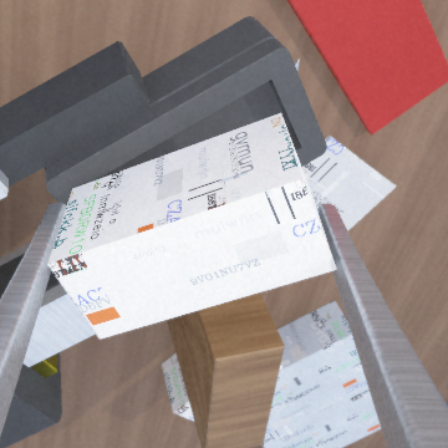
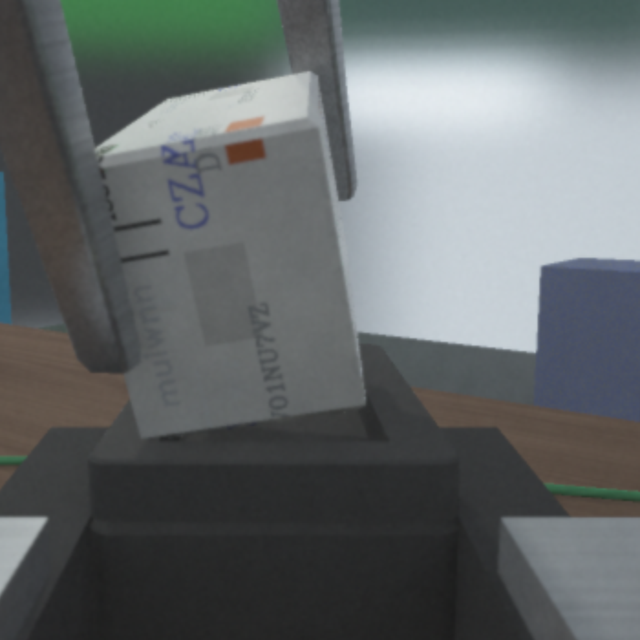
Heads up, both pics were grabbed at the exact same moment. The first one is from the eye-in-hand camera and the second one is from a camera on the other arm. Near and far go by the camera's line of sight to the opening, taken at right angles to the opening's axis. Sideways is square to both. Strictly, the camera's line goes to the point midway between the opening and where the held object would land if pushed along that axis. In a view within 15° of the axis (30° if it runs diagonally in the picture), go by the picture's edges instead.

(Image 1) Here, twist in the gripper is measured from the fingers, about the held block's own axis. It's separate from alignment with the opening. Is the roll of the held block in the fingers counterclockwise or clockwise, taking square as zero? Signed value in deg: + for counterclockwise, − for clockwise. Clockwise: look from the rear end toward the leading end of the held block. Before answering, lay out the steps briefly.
Across its leading end, its midline runs from (98, 220) to (292, 153)
Square in the fingers, that would run from (86, 188) to (296, 188)
So it's rolled about 23° counterclockwise
Answer: 23
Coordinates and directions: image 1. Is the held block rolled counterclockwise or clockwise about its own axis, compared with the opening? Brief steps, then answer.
Across its leading end, its midline runs from (98, 220) to (292, 153)
Matched to the opening, that would run from (101, 225) to (289, 147)
So it's rolled about 4° clockwise
Answer: Clockwise
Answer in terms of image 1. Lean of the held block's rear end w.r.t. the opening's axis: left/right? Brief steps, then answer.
Leading end at (191, 188)
30 mm back along its center line: (191, 268)
If it were straight, that would be at (228, 273)
The difference has a component of 31.8 px left
At about 4.78 px/mm, that's 31.8 / 4.78 = 6.7 mm
Its rear end leans asin(6.7 / 30) = 13° that way, so its leading end points right
Answer: Left
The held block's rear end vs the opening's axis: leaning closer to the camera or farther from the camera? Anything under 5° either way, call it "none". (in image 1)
Closer
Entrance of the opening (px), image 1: (194, 167)
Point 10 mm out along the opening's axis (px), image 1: (205, 190)
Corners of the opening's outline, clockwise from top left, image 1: (79, 189), (271, 79), (301, 147), (126, 245)
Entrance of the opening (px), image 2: (274, 385)
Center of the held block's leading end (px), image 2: (267, 333)
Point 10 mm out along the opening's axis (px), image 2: (274, 314)
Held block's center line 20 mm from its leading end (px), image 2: (237, 189)
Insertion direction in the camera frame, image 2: [0.00, 0.99, 0.15]
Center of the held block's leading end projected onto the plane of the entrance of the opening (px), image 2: (267, 390)
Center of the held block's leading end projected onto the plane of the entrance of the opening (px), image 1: (183, 170)
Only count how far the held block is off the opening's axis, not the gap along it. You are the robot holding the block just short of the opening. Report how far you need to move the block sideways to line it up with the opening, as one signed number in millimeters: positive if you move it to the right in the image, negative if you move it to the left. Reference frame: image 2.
+0.9 mm
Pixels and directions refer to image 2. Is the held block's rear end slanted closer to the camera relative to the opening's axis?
Yes
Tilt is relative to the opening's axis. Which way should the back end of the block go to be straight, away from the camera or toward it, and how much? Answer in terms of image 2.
Away from the camera, 12 degrees.
